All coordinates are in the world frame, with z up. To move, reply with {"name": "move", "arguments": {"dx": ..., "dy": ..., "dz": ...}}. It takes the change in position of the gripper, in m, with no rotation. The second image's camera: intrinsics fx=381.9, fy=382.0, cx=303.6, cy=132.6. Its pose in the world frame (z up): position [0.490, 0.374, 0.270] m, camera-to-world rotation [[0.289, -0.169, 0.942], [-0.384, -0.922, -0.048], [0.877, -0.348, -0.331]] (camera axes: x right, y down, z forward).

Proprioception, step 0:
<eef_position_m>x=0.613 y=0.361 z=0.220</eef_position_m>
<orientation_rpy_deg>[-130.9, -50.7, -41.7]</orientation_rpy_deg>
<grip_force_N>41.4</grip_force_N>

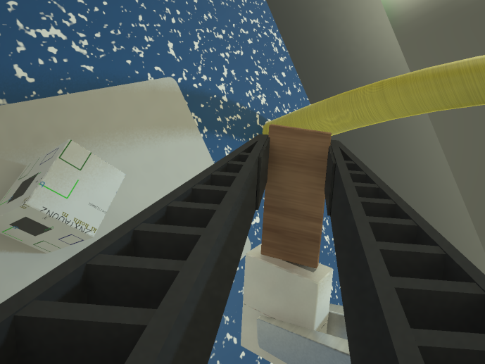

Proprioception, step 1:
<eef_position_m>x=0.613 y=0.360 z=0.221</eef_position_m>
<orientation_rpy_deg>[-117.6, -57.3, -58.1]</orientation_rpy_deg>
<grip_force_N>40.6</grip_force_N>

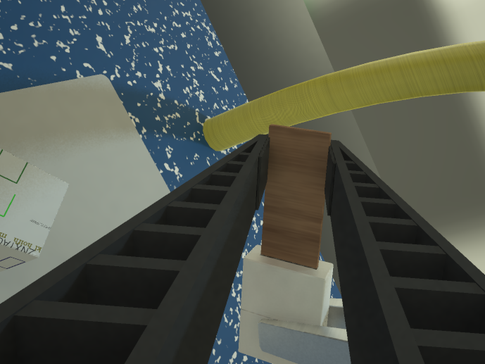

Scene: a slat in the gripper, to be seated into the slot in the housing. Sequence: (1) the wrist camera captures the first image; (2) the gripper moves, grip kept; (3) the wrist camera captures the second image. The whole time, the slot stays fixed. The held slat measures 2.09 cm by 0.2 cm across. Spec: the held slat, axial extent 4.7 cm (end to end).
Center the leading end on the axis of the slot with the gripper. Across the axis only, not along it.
{"name": "move", "arguments": {"dx": 0.000, "dy": 0.000, "dz": 0.000}}
